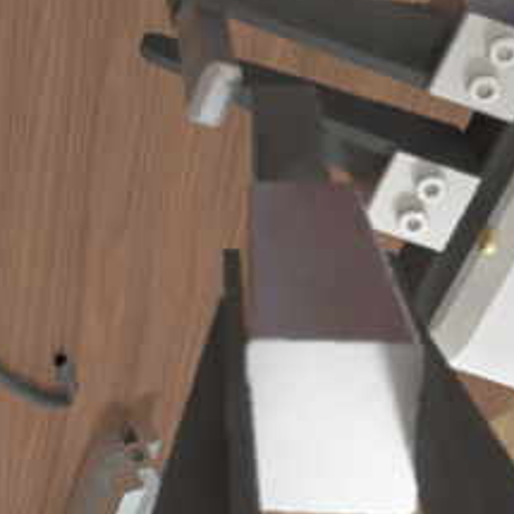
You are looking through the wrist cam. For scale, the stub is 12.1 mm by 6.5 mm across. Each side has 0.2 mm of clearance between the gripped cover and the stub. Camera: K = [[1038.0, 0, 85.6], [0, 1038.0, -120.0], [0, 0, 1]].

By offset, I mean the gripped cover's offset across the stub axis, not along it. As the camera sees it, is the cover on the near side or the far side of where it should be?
the far side
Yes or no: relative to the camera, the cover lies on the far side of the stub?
Yes
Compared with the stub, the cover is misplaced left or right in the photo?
Right
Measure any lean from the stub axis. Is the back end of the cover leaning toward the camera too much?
Yes
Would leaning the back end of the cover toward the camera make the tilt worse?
Yes
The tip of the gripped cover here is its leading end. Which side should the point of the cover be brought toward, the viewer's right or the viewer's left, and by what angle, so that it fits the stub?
The viewer's left, 3.7°
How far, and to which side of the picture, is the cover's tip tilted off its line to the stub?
3.7° to the right
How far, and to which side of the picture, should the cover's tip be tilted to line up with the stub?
3.7° to the left
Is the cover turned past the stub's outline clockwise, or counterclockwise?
counterclockwise
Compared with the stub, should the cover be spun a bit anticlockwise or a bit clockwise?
clockwise
